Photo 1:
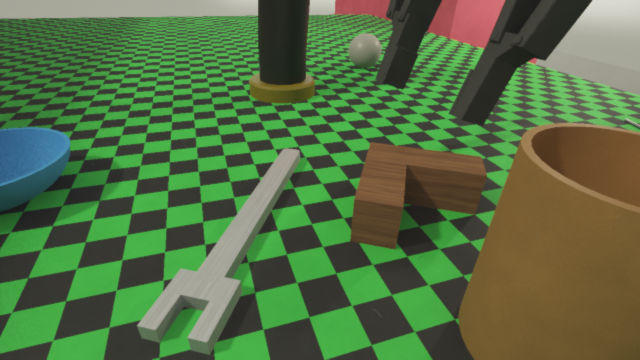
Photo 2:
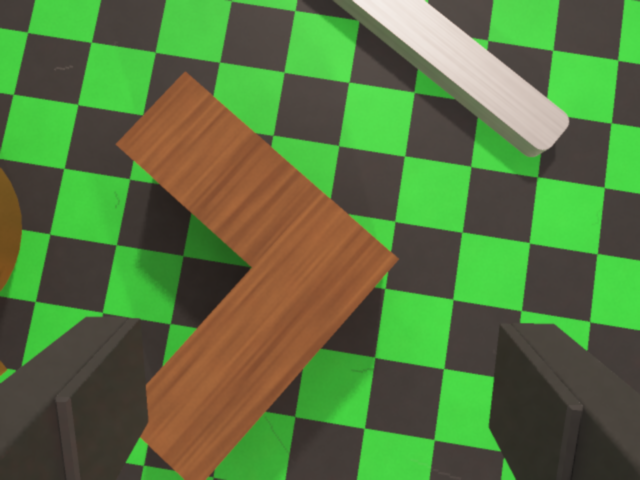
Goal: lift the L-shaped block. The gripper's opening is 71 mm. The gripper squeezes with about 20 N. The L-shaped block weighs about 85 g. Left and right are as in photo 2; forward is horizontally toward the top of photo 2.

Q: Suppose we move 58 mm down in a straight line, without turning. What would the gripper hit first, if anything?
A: The L-shaped block
